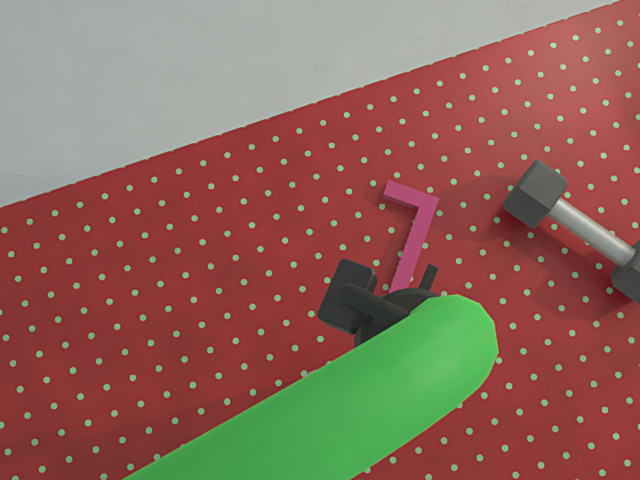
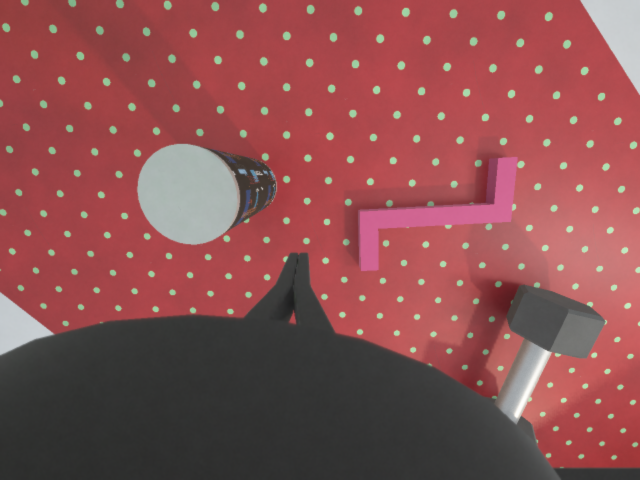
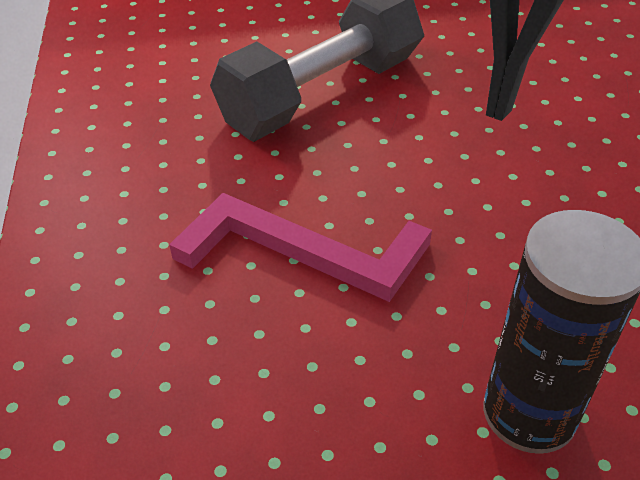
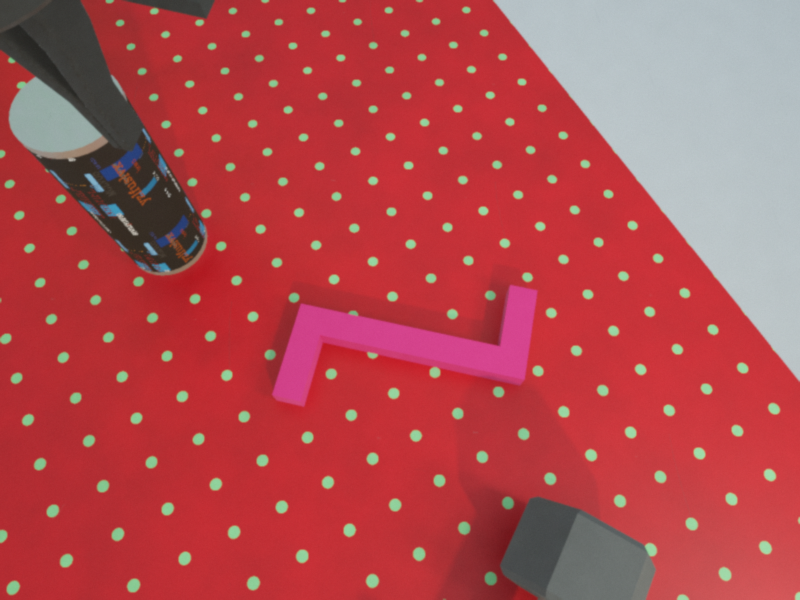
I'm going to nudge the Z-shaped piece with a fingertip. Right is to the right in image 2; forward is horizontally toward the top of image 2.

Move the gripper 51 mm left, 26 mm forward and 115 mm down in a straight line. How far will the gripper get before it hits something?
About 75 mm
